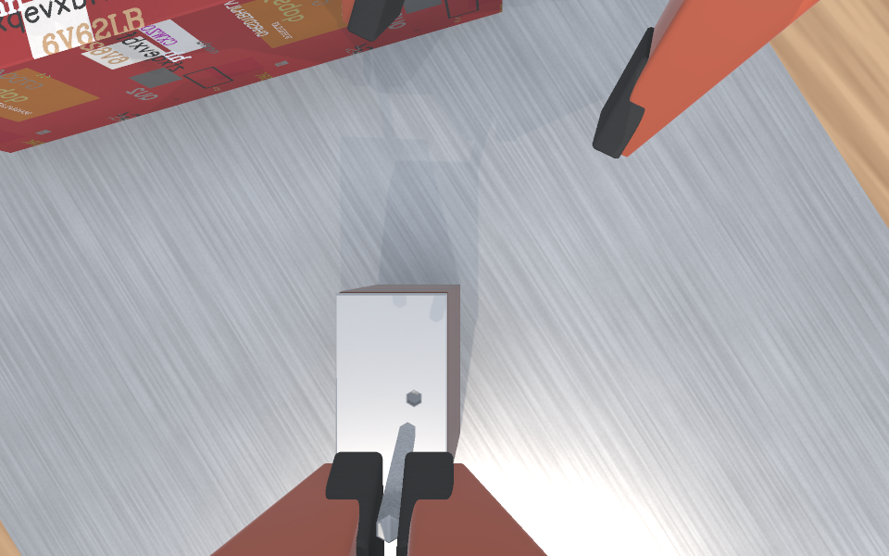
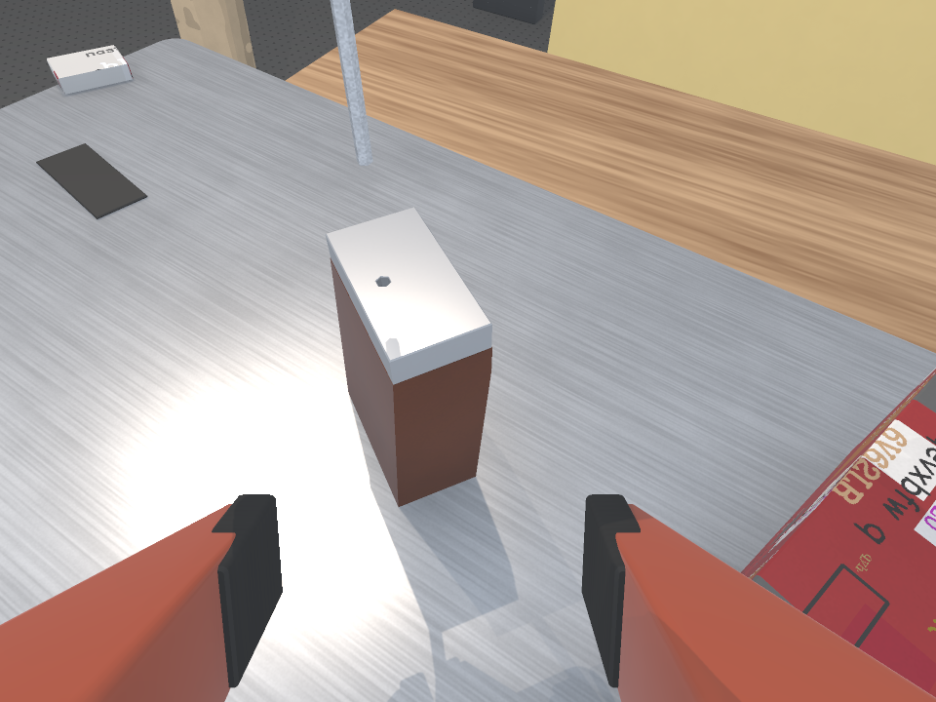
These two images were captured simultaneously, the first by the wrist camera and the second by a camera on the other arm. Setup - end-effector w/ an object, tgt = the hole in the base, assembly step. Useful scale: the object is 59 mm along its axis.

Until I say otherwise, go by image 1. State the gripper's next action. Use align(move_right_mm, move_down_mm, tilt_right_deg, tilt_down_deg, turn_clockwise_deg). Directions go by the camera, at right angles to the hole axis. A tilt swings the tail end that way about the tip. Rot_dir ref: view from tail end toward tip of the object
align(0.1, 0.0, 0, 0, 0)
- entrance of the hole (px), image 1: (414, 398)
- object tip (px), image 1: (407, 430)
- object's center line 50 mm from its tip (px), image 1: (393, 507)
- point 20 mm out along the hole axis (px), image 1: (411, 413)
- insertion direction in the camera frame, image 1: [0.00, -0.01, 1.00]
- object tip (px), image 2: (365, 162)
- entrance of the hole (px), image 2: (383, 281)
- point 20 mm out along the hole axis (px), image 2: (374, 224)
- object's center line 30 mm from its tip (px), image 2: (343, 25)
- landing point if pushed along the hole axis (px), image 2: (383, 281)
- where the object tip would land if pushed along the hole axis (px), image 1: (413, 398)
